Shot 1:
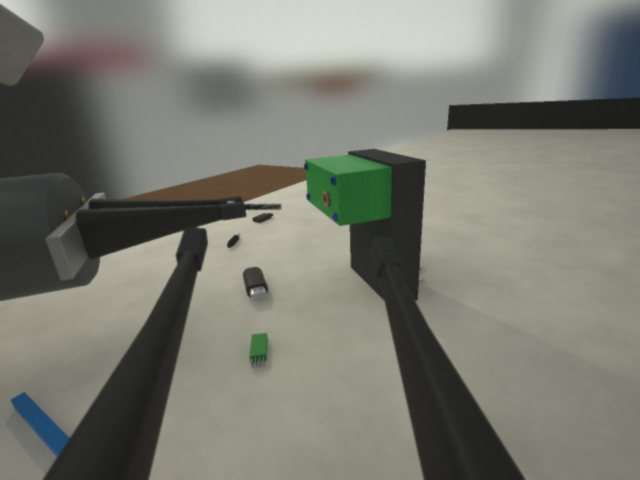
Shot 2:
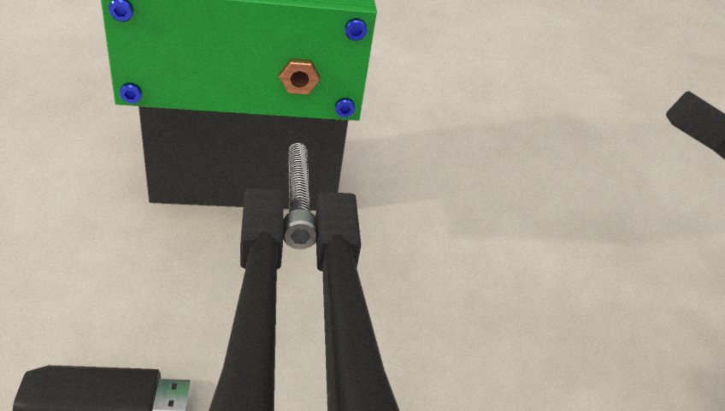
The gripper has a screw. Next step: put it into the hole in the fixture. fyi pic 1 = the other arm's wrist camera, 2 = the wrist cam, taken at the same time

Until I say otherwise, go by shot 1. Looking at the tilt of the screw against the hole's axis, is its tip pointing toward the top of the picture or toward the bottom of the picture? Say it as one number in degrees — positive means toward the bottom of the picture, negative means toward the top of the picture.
8
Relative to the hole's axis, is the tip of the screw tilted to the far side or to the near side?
Far side
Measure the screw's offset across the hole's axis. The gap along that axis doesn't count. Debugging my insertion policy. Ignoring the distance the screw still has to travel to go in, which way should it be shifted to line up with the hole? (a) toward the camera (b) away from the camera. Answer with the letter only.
a
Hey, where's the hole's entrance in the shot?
x=325, y=199
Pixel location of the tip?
x=281, y=206
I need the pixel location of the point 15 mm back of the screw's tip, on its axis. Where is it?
x=260, y=206
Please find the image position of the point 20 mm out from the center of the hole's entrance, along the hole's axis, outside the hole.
x=299, y=203
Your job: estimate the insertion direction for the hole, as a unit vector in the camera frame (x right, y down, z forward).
[0.94, -0.17, 0.28]
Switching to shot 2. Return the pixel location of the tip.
x=297, y=150
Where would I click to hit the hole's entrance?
x=299, y=79
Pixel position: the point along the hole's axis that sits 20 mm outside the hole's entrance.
x=300, y=117
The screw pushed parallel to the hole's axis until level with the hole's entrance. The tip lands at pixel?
x=297, y=81
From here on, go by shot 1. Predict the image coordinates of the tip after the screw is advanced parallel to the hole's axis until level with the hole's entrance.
x=324, y=200
